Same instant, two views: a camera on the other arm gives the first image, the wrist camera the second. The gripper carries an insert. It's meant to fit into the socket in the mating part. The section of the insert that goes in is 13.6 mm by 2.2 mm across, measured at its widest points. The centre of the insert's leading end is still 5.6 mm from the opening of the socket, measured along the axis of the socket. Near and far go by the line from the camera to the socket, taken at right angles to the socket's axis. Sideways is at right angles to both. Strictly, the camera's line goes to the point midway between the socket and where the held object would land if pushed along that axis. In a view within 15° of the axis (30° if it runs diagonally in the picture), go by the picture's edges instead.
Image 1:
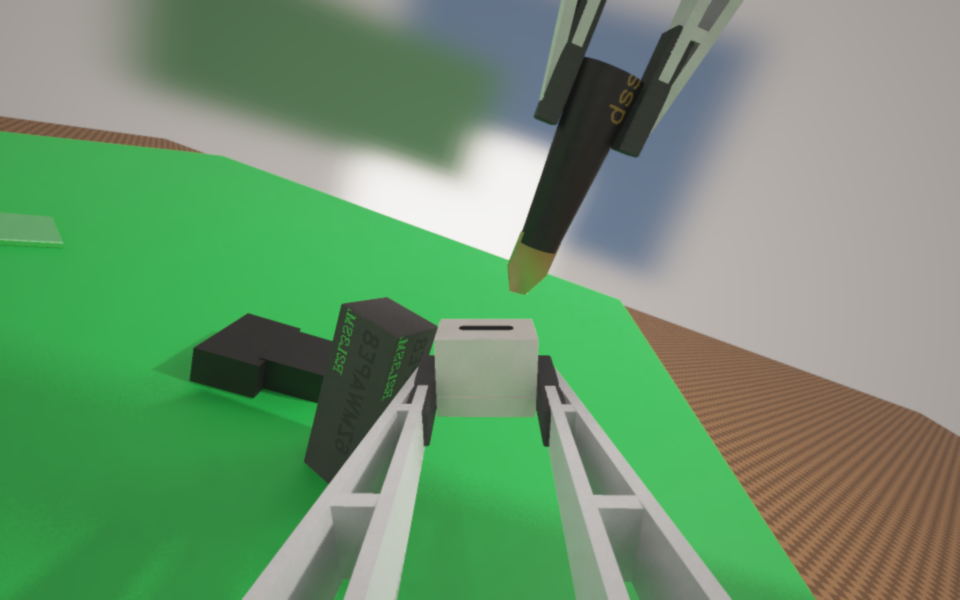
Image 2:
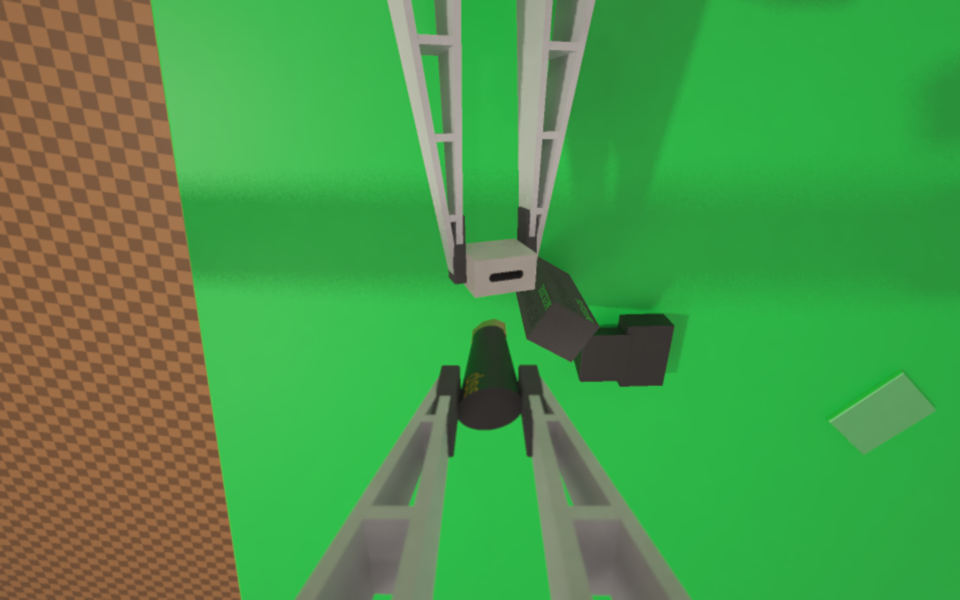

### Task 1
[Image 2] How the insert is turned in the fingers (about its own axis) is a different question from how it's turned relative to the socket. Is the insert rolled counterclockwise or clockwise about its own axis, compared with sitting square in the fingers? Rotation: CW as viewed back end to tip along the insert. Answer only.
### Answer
Counterclockwise
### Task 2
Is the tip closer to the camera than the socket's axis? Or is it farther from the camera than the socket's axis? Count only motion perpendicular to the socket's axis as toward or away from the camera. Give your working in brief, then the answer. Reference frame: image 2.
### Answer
Image 2: tip at [488, 320], socket at [506, 276]
Image 1: tip at [517, 292], socket at [486, 327]
Let g be the gap along the axis, d the offset away from image 2's camera, and s the offset to the right in image 2
s ≈ -18.1 mm
In image 2 it looks 7.2 mm out along the axis: 0.52 g + 0.85 d + 0.08 s = 7.2
In image 1 it looks 11.1 mm out along the axis: 0.94 g + 0.27 d - 0.22 s = 11.1
Solving: g = 5.6 mm, d = 6.7 mm
Answer: Farther
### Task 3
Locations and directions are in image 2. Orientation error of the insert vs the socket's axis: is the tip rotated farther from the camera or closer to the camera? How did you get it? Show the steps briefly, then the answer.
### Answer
Tip at [488, 320]
50 mm back along its center line: [489, 381]
If it were straight, that would be at [544, 392]
The difference has a component of 37.1 px closer to the camera
At about 2.4 px/mm, that's 37.1 / 2.4 = 15.5 mm
Its back end leans asin(15.5 / 50) = 18° that way, so its tip points farther from the camera
Answer: Farther
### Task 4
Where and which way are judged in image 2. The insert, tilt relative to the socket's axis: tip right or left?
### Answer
Right
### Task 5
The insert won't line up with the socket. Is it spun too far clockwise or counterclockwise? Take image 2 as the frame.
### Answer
It's spun 14° too far counterclockwise.
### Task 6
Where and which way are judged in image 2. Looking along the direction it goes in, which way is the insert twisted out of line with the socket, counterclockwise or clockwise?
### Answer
It's twisted 14° counterclockwise out of line.
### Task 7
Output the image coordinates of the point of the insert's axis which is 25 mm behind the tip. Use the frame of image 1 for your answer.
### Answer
[549, 218]
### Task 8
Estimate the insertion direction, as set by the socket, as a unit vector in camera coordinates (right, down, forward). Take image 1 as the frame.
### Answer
[0.01, 0.96, 0.30]
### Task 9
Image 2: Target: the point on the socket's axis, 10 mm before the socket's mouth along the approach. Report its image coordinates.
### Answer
[516, 285]
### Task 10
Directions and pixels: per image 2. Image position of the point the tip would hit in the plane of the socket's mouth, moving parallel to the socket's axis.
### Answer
[484, 315]
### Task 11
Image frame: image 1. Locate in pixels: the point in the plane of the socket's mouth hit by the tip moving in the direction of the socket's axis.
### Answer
[516, 309]
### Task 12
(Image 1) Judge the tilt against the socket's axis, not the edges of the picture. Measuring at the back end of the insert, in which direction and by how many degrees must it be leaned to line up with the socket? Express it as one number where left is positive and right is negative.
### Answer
+20°
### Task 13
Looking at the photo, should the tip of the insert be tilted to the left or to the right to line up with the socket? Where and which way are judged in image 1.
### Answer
To the right.
